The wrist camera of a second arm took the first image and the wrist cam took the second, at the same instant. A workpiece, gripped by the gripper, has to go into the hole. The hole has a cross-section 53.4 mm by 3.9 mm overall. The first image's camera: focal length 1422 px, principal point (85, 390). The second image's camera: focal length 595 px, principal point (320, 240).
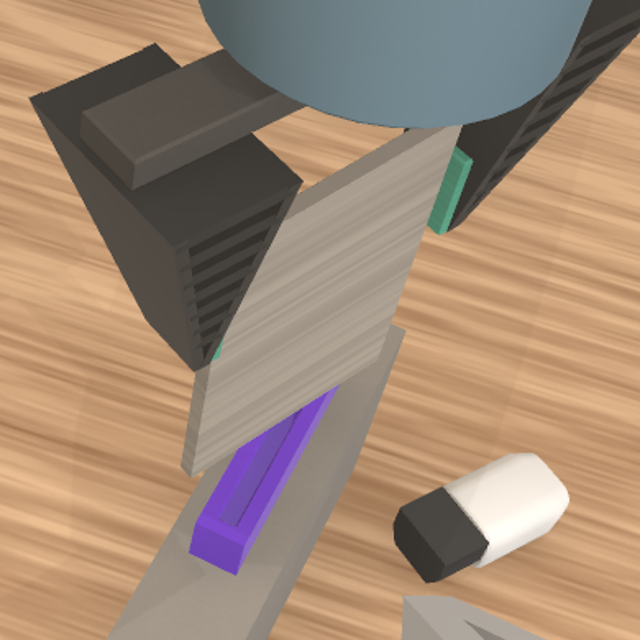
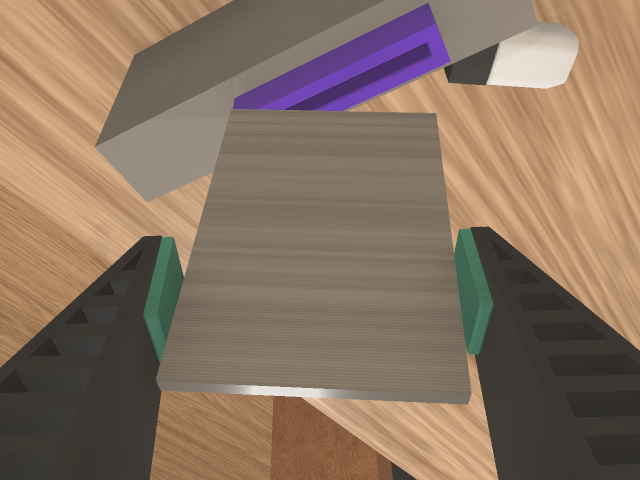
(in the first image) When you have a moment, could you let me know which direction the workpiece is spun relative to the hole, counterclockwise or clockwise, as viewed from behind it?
Clockwise
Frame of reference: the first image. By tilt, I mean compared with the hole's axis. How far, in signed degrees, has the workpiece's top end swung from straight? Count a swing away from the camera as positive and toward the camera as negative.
-6°
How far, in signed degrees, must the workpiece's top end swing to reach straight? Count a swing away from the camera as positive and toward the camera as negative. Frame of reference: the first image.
+6°
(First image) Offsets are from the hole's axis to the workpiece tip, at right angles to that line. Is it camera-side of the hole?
Yes.
